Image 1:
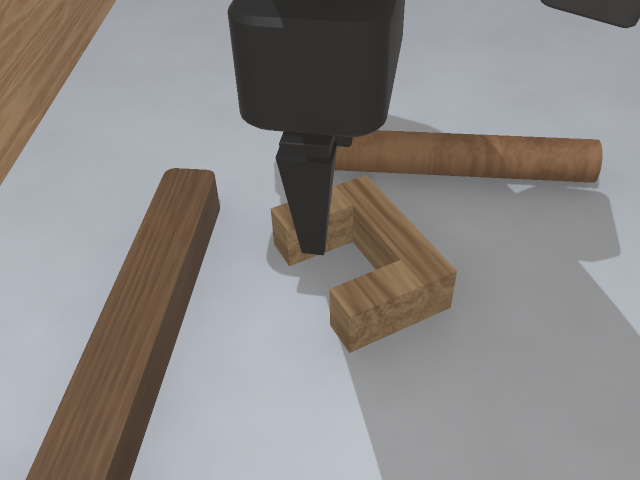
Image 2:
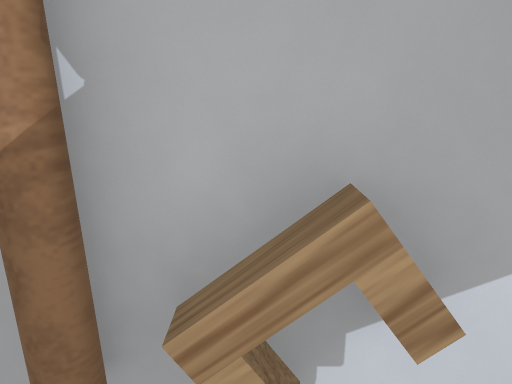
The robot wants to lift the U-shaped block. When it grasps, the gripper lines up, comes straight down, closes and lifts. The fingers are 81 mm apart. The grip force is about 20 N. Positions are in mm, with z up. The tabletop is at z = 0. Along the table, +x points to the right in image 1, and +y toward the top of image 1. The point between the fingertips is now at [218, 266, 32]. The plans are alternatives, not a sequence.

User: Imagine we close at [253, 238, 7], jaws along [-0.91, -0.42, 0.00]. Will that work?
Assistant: Yes

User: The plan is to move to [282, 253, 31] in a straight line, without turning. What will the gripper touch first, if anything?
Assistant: Nothing

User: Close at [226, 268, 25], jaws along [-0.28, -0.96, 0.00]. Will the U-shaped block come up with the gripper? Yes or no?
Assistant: No

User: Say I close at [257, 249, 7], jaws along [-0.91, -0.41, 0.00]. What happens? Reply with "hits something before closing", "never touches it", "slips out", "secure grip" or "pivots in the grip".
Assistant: secure grip

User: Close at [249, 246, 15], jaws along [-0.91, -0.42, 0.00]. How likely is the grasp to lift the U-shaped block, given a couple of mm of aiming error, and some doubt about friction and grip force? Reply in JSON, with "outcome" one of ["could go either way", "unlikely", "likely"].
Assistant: {"outcome": "likely"}

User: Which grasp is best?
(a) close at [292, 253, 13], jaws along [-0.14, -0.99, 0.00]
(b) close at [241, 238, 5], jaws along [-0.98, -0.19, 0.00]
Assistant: (b)

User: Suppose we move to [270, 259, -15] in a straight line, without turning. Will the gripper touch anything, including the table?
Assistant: Yes

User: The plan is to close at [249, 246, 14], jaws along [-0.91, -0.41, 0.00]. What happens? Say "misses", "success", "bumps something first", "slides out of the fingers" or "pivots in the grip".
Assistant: success

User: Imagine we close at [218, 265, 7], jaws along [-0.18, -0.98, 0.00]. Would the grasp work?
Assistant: Yes.
